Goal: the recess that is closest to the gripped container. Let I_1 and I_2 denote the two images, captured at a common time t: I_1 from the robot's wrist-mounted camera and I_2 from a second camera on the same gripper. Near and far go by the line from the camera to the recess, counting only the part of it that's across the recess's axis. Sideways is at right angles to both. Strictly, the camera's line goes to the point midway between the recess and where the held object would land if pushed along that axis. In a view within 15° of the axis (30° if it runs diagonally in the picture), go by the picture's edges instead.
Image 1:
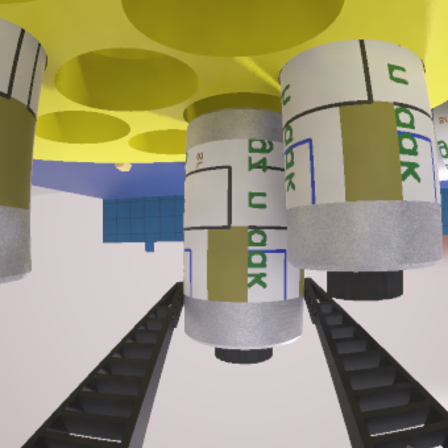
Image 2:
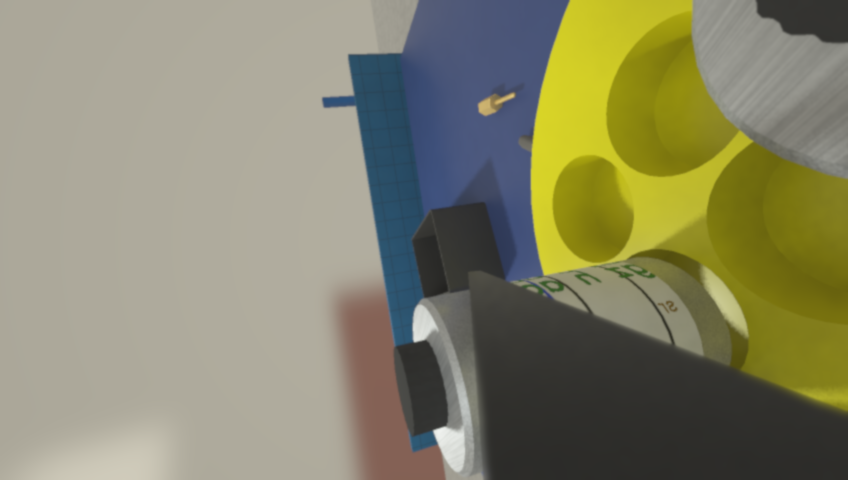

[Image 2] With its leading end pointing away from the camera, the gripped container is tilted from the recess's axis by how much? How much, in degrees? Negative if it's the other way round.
2
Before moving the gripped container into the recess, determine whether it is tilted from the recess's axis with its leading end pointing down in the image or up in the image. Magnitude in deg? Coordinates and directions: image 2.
down, 1 deg
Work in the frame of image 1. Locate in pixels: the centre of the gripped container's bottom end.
(244, 127)
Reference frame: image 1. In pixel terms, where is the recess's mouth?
(241, 116)
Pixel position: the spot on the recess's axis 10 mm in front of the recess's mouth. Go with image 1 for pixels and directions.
(241, 133)
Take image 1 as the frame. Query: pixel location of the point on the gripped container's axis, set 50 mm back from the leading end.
(244, 220)
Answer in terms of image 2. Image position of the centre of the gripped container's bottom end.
(656, 322)
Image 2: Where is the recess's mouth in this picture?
(666, 315)
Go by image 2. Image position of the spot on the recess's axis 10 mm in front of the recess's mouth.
(649, 319)
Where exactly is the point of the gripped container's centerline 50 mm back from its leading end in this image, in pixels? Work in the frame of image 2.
(565, 346)
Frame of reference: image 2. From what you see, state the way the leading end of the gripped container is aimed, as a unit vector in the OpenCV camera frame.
[0.96, -0.14, 0.26]
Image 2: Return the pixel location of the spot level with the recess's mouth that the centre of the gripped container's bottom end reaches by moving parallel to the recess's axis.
(668, 318)
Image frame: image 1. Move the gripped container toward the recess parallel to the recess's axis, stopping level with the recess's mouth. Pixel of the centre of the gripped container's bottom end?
(244, 115)
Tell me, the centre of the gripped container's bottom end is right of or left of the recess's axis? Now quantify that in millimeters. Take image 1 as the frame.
right, 1.6 mm
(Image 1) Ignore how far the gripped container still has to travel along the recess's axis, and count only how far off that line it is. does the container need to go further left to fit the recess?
yes
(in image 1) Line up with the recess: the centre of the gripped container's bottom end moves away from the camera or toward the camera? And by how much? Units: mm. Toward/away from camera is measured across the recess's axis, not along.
away, 0.7 mm
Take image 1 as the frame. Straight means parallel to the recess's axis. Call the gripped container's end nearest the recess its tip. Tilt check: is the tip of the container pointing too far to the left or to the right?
right
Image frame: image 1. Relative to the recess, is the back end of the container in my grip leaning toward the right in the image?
No
